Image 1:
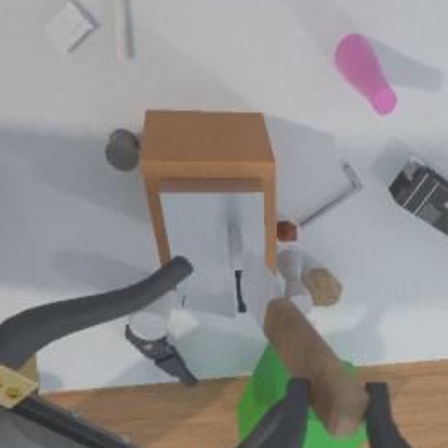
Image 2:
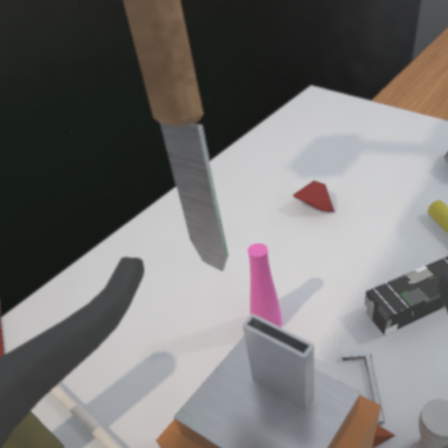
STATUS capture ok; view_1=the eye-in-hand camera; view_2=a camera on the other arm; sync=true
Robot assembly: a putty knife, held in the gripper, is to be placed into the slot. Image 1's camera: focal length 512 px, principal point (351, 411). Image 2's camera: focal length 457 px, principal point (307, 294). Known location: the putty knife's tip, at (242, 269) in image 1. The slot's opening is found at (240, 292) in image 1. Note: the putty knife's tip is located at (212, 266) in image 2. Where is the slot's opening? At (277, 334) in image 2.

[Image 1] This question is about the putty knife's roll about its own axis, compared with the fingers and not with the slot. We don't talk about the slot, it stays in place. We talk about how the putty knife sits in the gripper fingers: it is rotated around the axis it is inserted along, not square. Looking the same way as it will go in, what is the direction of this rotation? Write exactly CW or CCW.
CW
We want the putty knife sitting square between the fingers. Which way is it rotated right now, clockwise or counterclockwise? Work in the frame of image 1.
Right now it's rotated clockwise, by 10.6°.
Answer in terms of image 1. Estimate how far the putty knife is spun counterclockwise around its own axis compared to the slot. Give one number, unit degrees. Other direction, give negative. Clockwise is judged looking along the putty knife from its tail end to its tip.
-13.4
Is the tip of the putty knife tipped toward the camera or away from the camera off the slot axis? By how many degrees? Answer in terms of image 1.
12.2° away
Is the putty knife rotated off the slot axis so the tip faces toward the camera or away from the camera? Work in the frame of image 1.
Away
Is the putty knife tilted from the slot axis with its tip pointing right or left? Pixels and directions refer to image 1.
Left
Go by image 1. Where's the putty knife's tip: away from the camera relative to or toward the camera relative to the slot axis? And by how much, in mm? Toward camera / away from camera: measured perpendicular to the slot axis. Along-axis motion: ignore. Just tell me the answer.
28 mm toward
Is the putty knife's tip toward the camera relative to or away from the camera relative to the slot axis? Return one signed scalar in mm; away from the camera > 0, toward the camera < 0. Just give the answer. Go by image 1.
-28
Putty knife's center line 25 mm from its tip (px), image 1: (257, 289)
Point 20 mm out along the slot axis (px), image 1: (243, 316)
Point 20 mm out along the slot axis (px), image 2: (274, 301)
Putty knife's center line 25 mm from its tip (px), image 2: (198, 203)
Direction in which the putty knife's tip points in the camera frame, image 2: [0.09, 0.84, 0.53]
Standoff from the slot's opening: 22 mm
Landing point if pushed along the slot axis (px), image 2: (221, 303)
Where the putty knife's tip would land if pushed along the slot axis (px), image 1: (239, 243)
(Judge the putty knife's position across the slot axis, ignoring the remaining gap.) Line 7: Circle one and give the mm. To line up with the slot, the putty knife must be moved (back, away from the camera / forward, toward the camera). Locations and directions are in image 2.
Forward, toward the camera, 21 mm
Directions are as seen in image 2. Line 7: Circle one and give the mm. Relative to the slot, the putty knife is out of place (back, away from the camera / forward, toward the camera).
Back, away from the camera, 21 mm
